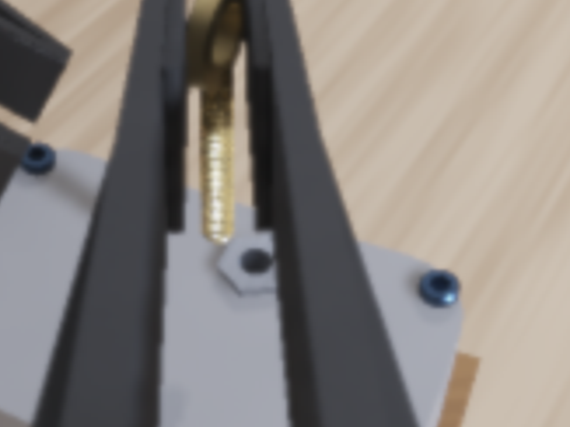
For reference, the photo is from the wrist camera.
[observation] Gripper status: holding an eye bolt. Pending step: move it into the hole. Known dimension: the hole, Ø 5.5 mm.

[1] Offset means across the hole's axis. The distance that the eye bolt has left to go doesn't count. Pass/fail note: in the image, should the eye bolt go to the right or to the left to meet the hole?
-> To the right

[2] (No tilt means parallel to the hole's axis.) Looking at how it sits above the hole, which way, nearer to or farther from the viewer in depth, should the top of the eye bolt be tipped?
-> Toward the viewer

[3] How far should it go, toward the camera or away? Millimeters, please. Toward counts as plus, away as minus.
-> -2 mm

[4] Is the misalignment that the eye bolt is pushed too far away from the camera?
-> No

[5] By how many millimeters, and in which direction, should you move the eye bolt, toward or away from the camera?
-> 2 mm away from the camera
